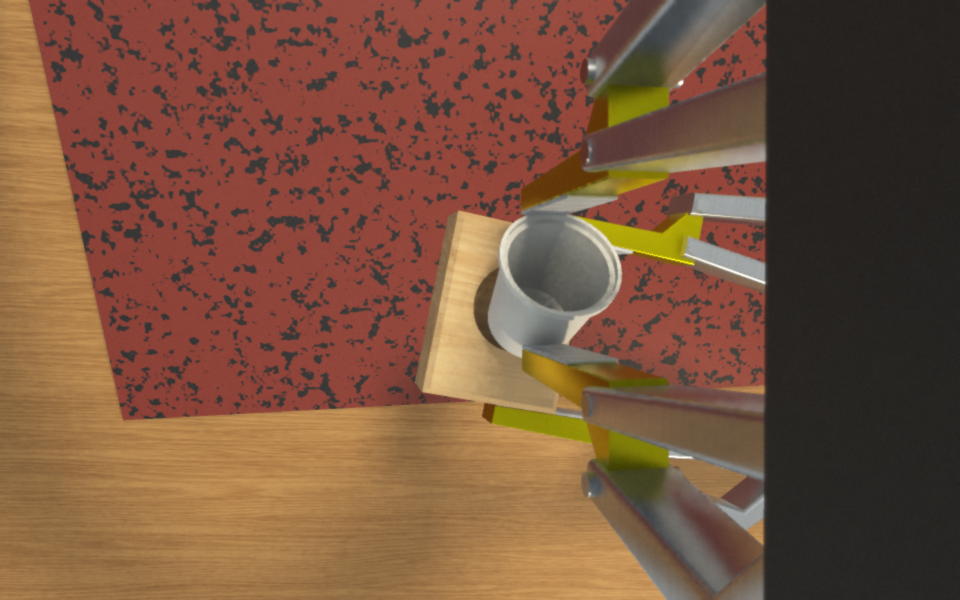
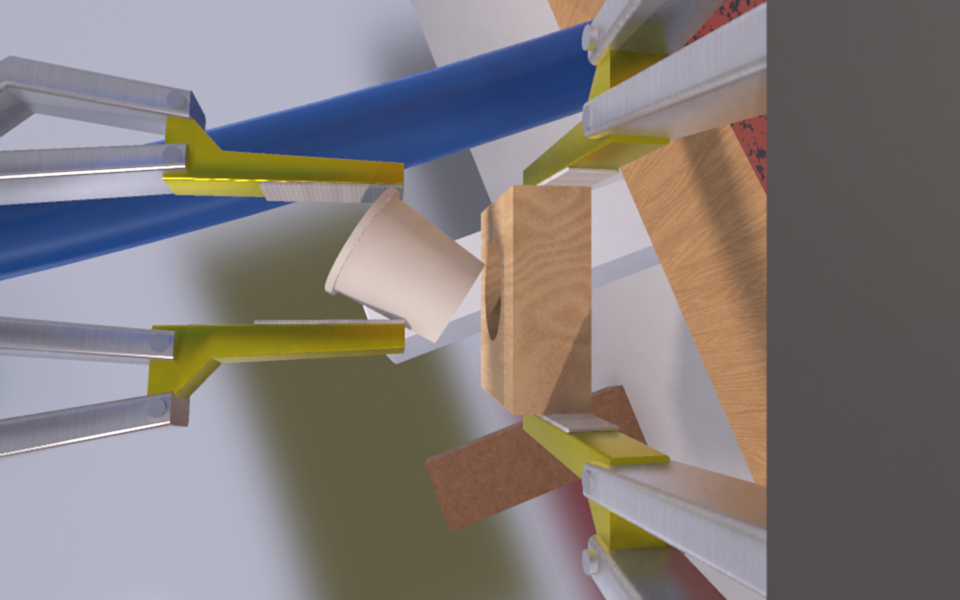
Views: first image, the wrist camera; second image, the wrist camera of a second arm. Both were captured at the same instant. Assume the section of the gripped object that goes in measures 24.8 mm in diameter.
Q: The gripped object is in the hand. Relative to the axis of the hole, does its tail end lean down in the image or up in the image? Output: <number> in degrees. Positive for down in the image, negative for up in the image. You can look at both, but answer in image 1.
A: -33

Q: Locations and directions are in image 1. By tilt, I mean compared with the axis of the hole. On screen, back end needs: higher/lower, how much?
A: Lower, 33°

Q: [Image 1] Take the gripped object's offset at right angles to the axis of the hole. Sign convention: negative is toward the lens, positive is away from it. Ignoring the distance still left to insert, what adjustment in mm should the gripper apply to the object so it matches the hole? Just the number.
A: -2.0

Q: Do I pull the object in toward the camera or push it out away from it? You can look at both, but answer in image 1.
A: Pull it in toward the camera, 2.0 mm.

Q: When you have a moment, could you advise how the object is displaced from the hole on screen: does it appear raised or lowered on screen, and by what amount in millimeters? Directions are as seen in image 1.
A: Lowered, 3.5 mm
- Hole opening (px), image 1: (516,307)
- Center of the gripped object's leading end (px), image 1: (529,321)
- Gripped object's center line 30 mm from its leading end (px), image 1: (560,264)
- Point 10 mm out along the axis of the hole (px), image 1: (525,309)
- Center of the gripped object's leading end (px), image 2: (459,303)
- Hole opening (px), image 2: (492,290)
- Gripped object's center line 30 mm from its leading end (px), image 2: (363,242)
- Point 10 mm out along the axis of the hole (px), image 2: (455,290)
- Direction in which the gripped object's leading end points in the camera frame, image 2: [0.84, 0.54, 0.05]
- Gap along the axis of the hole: 9.1 mm
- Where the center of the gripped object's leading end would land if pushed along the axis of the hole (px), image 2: (493,303)
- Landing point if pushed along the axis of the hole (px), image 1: (520,320)

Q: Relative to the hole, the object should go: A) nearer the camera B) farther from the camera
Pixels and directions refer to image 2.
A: B

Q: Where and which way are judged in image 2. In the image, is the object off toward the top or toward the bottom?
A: Bottom

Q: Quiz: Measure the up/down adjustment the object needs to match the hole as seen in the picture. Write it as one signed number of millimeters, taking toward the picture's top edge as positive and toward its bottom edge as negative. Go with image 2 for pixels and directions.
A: +3.5 mm
